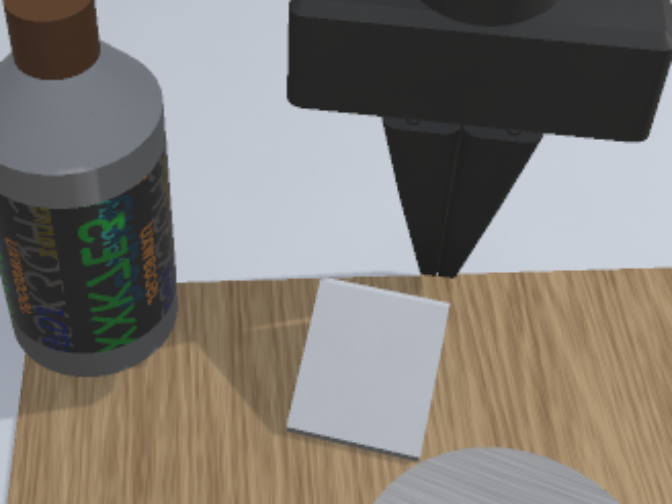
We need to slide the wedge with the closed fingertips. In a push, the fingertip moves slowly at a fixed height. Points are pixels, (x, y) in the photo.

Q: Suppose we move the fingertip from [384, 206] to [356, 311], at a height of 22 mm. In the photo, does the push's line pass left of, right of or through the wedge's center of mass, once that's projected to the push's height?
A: Left of it

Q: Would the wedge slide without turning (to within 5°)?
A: No
